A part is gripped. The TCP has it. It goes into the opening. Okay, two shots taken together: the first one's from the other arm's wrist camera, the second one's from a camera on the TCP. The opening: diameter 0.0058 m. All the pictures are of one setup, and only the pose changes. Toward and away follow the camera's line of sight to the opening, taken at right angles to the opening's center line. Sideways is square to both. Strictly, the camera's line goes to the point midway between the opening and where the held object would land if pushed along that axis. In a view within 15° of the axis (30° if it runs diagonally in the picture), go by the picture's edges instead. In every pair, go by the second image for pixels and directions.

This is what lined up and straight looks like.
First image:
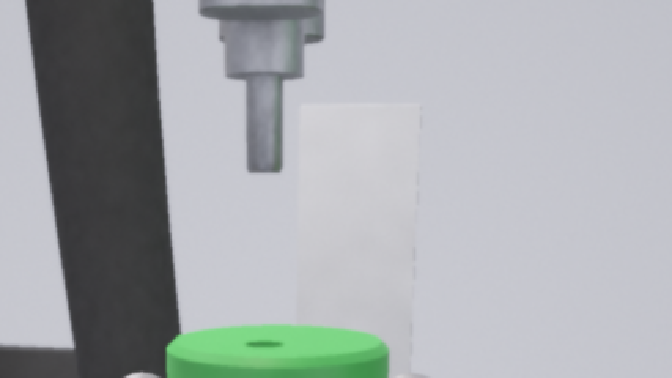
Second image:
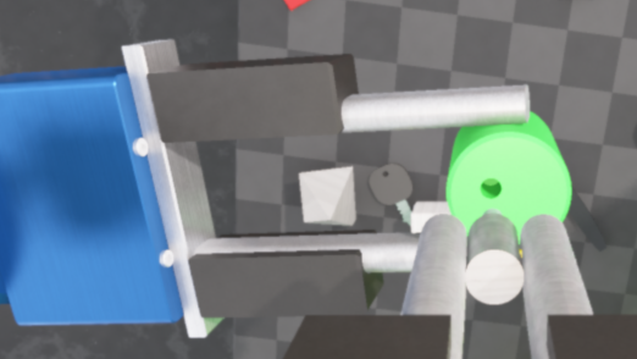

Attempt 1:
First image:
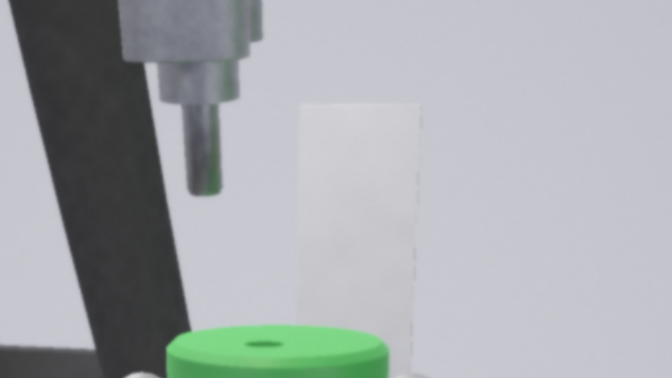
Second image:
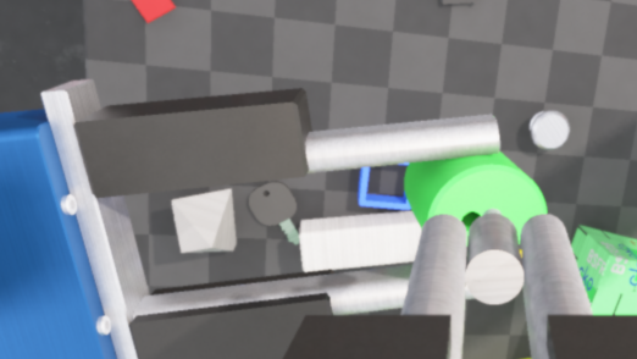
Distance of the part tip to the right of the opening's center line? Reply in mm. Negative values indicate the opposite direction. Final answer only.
0
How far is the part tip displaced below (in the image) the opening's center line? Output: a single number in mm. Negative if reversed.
-8
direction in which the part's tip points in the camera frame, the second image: [-0.02, -0.31, 0.95]

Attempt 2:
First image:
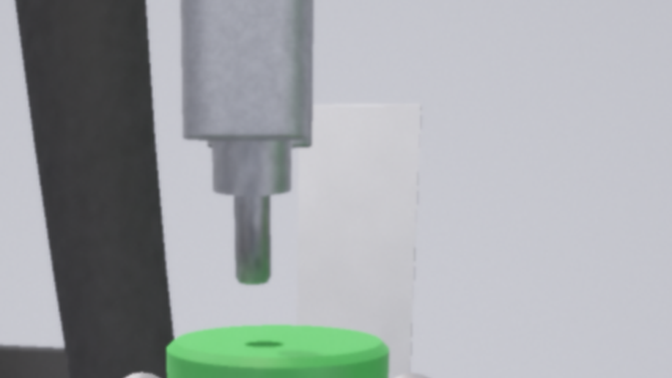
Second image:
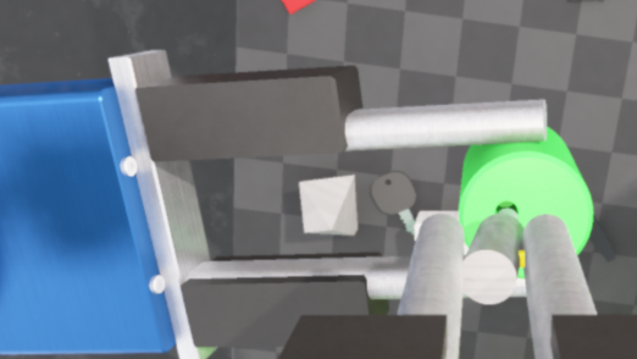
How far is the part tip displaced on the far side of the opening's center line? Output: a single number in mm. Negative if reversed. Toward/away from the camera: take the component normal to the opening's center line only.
-2
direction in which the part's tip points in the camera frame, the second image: [0.12, -0.31, 0.94]

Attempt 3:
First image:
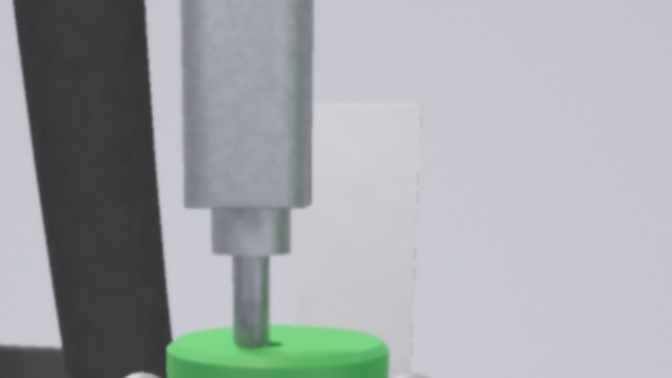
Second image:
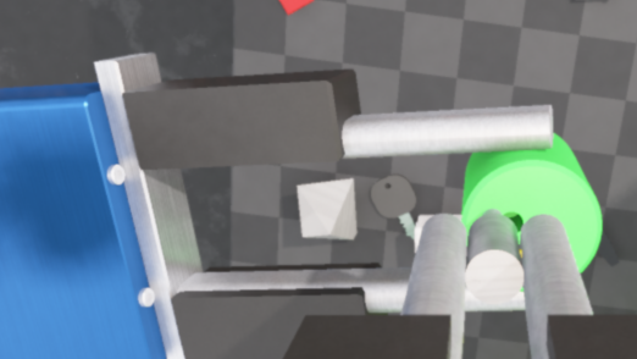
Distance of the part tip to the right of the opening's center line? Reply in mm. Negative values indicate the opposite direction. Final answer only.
-4
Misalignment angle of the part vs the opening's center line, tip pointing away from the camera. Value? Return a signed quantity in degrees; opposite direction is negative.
0
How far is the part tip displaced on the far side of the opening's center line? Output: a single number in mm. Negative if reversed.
-2
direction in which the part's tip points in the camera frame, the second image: [-0.02, -0.31, 0.95]

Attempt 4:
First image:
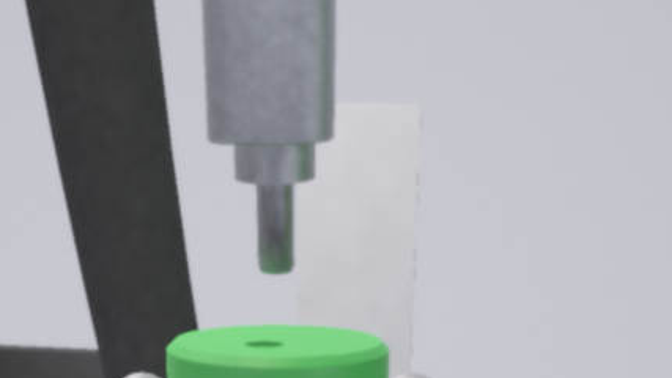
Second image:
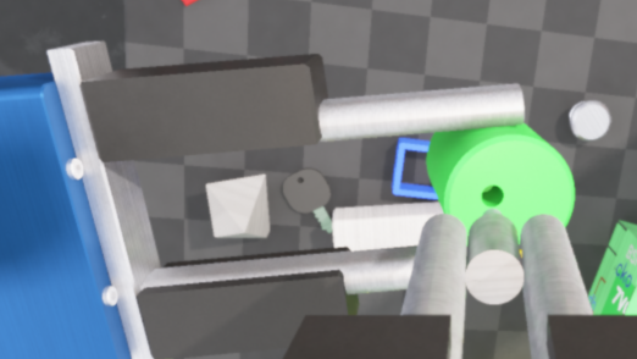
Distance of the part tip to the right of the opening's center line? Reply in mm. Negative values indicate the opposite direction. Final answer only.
-3
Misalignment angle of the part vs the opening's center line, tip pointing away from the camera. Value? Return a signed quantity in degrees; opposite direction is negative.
6
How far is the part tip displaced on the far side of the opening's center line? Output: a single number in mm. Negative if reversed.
1
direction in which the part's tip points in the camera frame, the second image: [-0.02, -0.31, 0.95]
